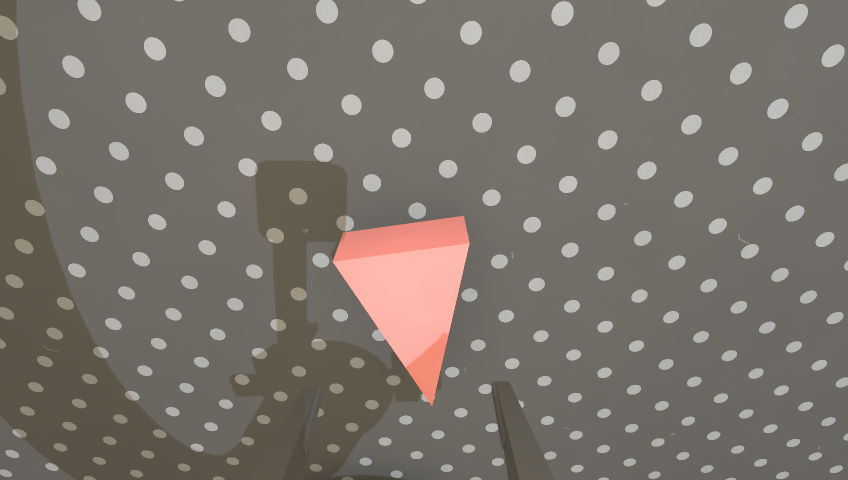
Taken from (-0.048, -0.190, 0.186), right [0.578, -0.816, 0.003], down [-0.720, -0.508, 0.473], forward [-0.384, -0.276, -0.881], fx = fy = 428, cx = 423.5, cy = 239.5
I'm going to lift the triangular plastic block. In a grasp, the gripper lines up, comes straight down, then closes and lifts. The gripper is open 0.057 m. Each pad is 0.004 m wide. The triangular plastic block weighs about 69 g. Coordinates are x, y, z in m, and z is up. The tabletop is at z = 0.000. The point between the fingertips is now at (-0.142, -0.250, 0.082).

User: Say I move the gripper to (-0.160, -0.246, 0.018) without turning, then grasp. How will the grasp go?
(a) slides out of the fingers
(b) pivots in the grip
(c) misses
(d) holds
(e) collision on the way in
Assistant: e

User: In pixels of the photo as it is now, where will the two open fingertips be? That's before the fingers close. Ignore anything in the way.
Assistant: (324, 303) and (442, 299)

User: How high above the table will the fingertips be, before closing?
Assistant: 0.018 m
